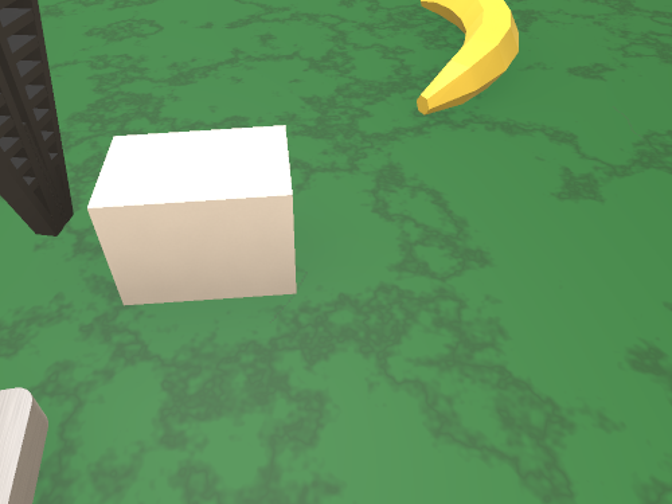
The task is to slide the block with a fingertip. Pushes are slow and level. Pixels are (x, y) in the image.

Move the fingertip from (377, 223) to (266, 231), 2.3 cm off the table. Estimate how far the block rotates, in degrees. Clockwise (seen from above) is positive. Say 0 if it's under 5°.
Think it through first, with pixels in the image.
In the image, it goes mostly left.
The center of mass is at (204, 214). Projected to the push's height, it's at (203, 209).
The push's line passes below the center of mass.
Pushing left, below the center of mass, turns it clockwise.
Answer: 13
